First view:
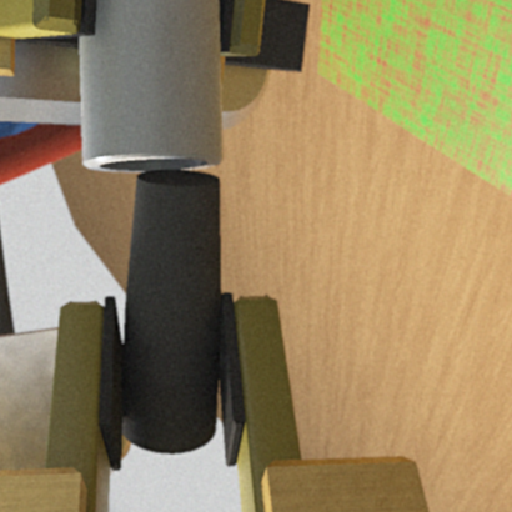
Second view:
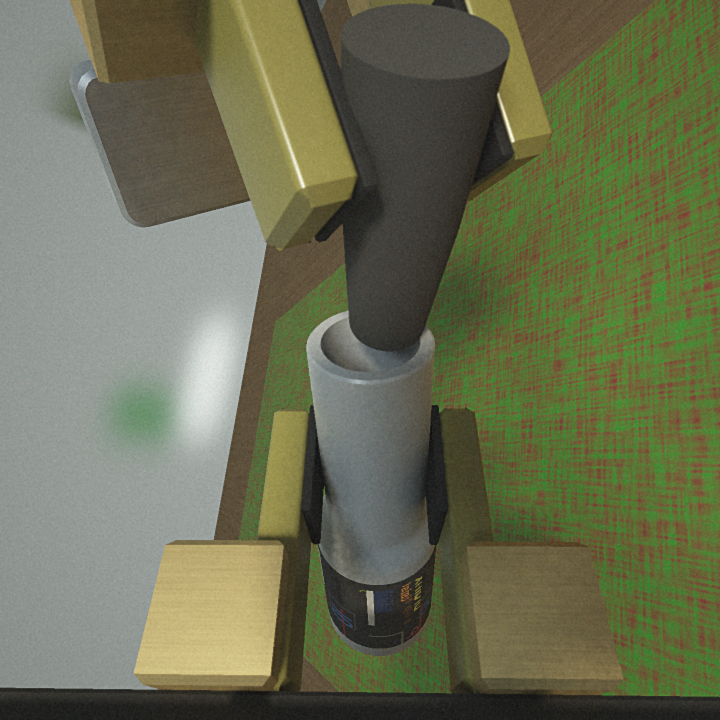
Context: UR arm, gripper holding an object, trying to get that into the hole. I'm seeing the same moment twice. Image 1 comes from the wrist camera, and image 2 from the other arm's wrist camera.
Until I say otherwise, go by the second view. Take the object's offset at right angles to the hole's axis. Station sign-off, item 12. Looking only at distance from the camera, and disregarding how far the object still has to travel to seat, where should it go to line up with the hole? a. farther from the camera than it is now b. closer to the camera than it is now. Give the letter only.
b
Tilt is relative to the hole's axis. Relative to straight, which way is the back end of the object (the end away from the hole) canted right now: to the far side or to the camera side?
Camera side
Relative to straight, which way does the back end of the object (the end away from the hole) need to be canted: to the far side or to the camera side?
Far side
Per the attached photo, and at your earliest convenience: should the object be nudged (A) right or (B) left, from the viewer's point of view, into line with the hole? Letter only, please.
B
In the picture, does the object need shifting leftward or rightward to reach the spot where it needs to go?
It needs shifting leftward.
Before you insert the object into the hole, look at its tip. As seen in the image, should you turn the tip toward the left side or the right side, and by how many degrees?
The right side, 5.1 degrees
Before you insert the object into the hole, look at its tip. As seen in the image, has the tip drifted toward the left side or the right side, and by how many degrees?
The left side, 5.1 degrees
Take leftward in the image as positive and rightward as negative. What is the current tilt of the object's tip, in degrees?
5.1°
